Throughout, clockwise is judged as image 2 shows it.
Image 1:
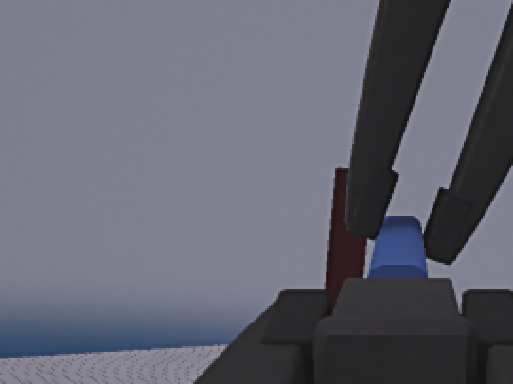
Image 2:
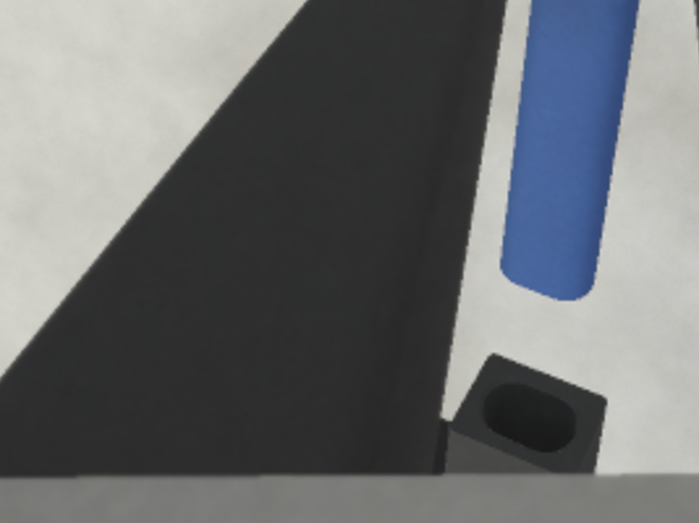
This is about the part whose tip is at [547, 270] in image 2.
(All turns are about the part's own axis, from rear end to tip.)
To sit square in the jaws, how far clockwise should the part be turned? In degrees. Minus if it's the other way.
-19.5
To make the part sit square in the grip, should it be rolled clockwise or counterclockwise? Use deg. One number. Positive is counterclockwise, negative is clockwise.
19.5
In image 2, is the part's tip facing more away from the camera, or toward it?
Away
